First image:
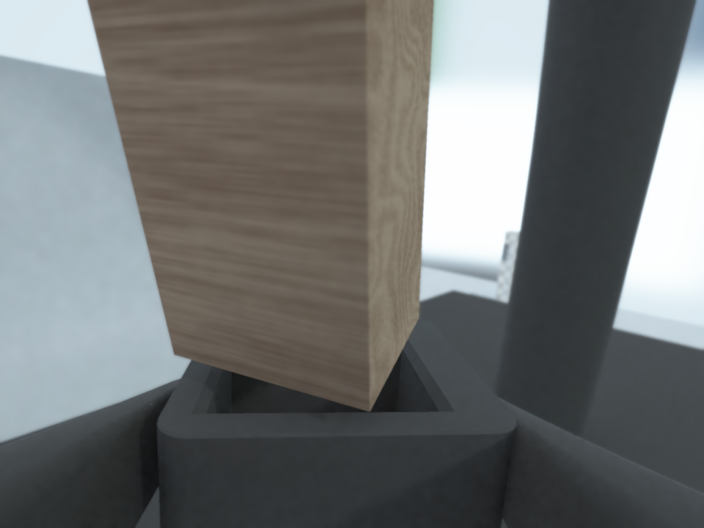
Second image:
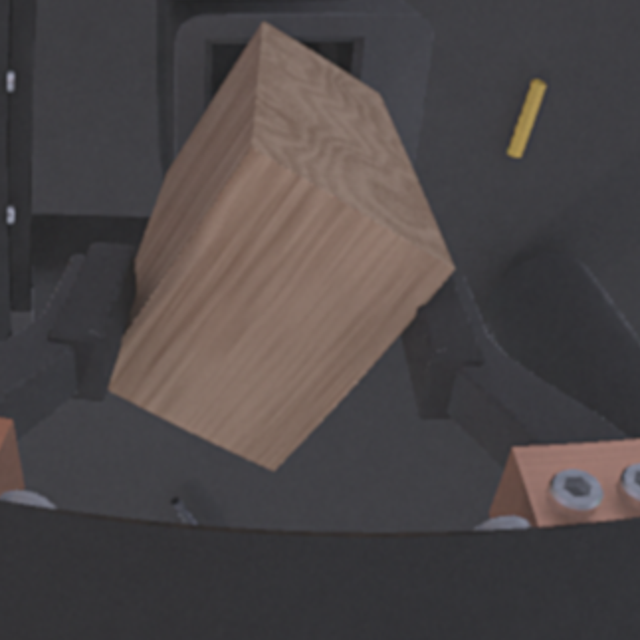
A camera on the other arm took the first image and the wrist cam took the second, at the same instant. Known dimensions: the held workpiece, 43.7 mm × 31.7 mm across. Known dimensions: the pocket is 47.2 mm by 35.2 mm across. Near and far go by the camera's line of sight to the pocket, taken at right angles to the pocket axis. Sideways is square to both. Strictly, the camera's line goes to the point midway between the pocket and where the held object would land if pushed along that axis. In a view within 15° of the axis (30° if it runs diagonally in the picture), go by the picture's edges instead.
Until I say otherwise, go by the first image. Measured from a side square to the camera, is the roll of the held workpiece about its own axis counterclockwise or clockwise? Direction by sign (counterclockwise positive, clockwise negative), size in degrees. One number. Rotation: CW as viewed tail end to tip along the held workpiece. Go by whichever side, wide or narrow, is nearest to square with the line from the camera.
-32
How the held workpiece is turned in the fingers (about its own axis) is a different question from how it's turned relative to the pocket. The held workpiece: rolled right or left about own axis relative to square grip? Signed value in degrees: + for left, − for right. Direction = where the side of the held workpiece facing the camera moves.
+29
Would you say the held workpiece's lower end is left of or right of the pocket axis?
left
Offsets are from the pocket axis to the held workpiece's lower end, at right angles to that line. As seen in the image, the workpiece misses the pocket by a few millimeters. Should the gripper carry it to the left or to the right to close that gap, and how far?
To the right, 4.9 mm
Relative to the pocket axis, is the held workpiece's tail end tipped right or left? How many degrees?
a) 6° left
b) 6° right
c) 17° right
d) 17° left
a
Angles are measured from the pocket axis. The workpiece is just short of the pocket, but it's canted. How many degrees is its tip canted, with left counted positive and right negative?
-6°
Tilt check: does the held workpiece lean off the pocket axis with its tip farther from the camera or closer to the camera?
farther
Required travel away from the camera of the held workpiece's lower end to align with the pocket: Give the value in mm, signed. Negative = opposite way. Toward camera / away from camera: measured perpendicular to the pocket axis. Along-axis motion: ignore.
+5.2
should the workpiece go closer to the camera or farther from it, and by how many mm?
farther from the camera, 5.2 mm
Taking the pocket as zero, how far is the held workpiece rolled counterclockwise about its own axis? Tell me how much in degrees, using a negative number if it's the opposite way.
-30
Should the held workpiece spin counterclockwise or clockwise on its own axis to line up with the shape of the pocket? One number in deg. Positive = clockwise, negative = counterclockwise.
-30
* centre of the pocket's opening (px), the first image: [322, 368]
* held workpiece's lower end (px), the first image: [302, 335]
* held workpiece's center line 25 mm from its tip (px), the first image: [293, 229]
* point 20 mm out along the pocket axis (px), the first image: [327, 286]
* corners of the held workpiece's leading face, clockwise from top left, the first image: [174, 355], [260, 286], [418, 318], [369, 411]
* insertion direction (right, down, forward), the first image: [-0.06, 0.98, 0.20]
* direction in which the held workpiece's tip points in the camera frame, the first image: [0.02, 0.90, 0.43]
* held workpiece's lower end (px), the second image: [271, 134]
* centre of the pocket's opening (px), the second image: [280, 134]
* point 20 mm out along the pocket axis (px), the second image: [300, 173]
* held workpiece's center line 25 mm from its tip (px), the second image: [270, 176]
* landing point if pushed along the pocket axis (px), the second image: [262, 116]
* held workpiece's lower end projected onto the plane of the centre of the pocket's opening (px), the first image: [301, 377]
